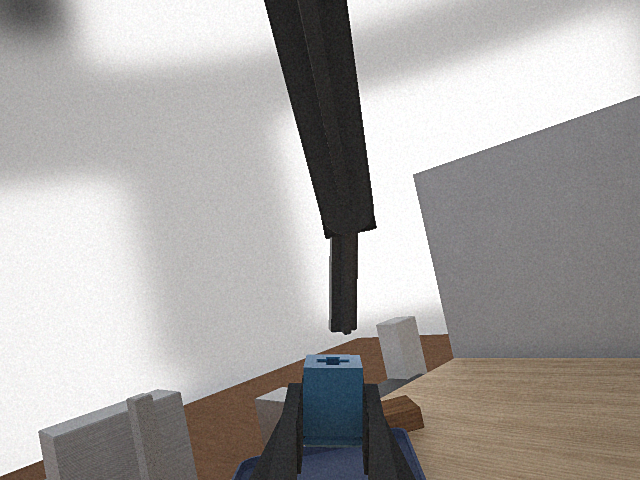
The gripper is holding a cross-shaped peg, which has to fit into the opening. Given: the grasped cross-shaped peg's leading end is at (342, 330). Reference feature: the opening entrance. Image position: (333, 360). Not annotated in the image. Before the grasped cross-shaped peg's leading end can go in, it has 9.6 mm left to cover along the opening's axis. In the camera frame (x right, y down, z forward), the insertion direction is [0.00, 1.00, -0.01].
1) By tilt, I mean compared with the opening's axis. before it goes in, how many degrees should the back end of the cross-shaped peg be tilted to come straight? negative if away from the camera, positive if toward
-9°
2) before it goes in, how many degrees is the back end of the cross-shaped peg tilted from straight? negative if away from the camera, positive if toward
+9°
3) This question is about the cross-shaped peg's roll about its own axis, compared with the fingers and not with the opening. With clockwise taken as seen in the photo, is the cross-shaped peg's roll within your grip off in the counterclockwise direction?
Yes
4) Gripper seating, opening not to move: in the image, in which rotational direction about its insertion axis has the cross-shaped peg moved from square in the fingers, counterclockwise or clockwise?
Counterclockwise
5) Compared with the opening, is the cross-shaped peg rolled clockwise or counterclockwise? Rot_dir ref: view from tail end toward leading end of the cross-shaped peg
Counterclockwise
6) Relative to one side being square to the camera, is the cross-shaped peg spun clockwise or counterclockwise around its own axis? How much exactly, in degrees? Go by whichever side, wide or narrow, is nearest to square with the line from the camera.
Counterclockwise, 20 deg
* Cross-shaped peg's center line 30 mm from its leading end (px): (343, 237)
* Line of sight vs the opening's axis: 77 deg
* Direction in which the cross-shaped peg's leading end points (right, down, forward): [-0.01, 0.99, 0.15]
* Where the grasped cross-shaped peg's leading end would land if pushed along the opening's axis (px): (342, 361)
